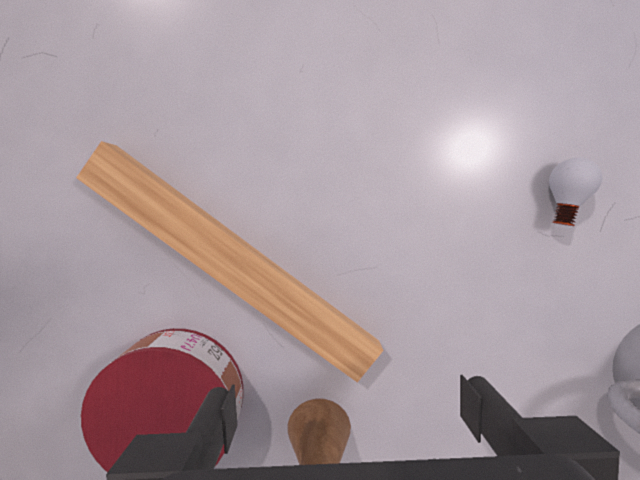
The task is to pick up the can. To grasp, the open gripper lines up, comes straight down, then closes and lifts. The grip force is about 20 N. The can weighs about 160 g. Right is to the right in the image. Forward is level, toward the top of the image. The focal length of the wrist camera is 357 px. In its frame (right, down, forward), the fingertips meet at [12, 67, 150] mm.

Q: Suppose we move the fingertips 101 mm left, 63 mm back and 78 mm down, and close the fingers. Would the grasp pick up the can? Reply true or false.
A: true

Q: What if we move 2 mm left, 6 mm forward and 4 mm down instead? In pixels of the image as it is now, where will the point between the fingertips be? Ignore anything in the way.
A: [343, 382]

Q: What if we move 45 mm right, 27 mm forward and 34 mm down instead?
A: [430, 311]

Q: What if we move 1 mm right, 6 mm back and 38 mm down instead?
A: [343, 372]

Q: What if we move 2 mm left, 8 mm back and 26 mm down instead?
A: [339, 386]
